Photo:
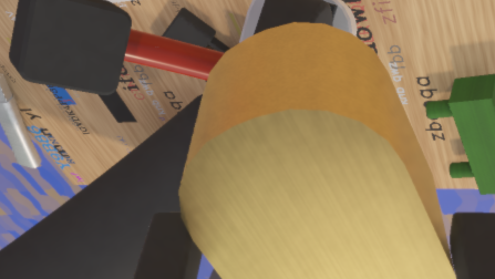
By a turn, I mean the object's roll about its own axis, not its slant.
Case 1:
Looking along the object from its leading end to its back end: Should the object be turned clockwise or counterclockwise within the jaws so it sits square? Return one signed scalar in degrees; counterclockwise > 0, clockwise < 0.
24

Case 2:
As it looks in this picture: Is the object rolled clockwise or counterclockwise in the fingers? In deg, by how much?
24 degrees counterclockwise

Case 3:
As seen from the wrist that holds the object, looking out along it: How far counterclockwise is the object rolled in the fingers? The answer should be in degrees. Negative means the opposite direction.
24
